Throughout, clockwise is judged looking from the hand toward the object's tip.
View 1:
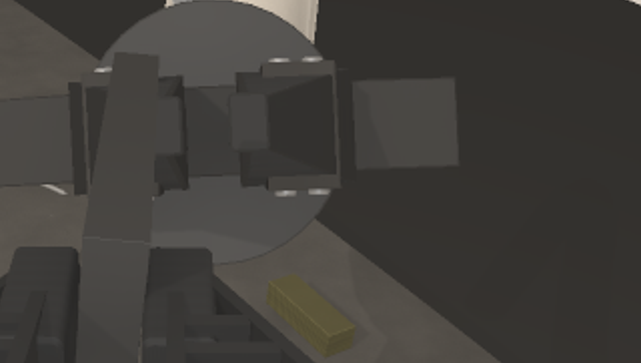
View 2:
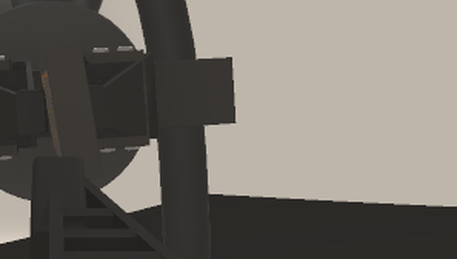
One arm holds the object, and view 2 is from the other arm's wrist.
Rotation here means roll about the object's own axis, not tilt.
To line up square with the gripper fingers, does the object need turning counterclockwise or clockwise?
counterclockwise
